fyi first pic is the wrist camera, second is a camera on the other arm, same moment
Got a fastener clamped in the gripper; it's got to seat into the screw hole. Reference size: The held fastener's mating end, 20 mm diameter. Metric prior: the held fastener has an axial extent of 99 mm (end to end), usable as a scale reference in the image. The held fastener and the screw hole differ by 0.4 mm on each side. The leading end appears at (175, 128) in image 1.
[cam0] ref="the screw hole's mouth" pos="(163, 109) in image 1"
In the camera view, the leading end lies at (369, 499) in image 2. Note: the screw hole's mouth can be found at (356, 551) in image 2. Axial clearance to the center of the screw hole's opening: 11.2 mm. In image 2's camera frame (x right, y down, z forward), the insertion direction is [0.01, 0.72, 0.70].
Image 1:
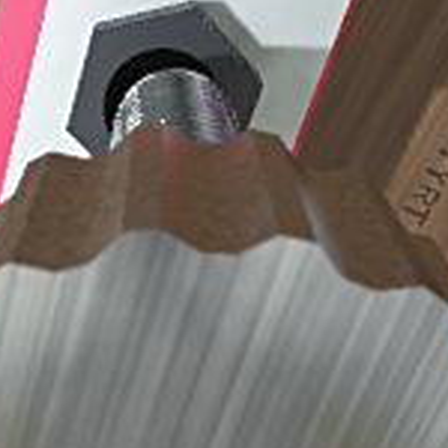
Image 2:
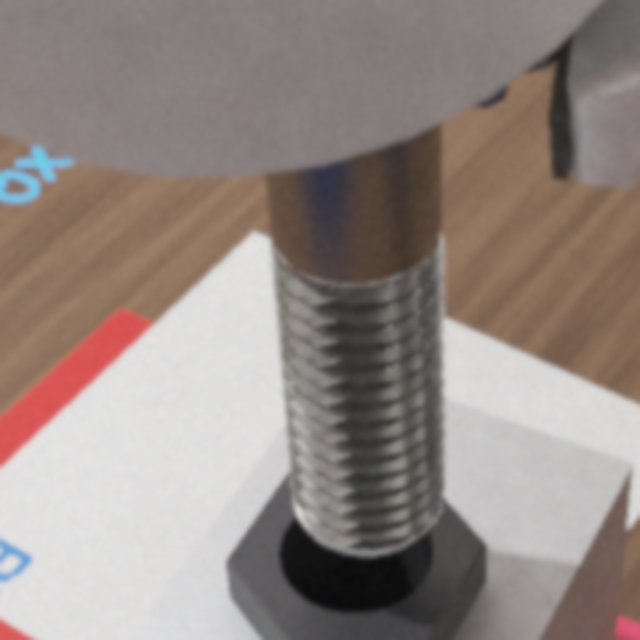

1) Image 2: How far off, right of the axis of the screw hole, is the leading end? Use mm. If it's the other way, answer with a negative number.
2.0
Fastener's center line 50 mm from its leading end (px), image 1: (178, 257)
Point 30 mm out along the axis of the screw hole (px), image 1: (162, 165)
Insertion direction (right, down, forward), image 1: [0.02, -0.46, 0.89]
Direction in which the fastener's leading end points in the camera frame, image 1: [0.02, -0.46, 0.89]
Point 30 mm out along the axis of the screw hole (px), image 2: (347, 397)
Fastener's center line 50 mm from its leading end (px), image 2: (355, 208)
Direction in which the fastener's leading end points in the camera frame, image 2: [0.01, 0.72, 0.70]
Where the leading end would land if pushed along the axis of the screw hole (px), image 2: (371, 553)
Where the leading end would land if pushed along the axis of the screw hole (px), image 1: (175, 109)
